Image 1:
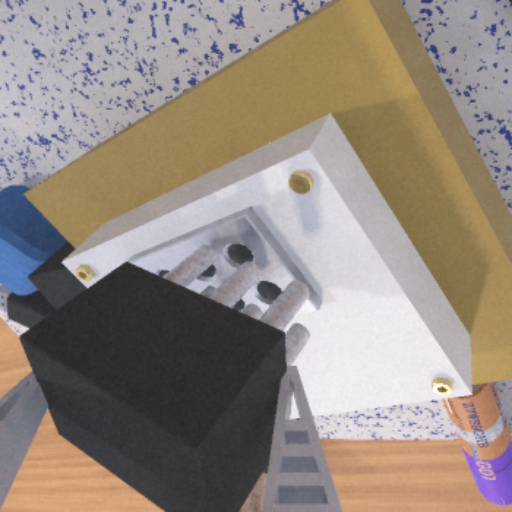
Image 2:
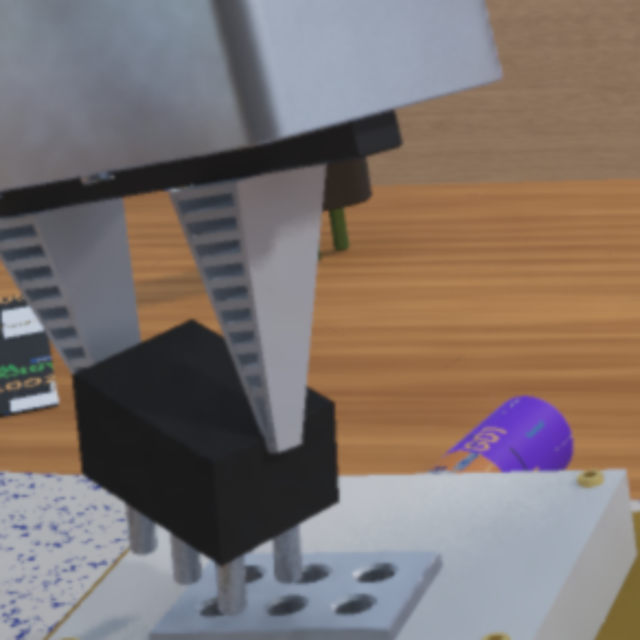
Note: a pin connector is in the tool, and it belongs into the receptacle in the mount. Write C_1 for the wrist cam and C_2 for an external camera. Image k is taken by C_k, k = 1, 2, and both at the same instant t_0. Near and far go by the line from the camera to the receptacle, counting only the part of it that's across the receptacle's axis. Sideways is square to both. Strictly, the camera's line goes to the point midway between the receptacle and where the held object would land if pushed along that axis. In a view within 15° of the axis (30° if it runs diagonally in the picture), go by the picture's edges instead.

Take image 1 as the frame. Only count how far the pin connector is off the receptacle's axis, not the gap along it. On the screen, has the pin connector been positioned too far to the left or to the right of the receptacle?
It has been positioned too far to the right.

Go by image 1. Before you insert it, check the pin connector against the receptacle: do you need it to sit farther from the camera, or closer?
Farther

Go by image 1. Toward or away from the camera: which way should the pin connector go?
Away from the camera

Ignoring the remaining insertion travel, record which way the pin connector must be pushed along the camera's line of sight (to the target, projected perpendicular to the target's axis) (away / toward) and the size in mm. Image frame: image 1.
Away, 12 mm

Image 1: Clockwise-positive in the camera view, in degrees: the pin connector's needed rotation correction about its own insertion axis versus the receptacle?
-32°

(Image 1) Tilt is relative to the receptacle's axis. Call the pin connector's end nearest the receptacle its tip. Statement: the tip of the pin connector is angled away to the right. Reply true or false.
true
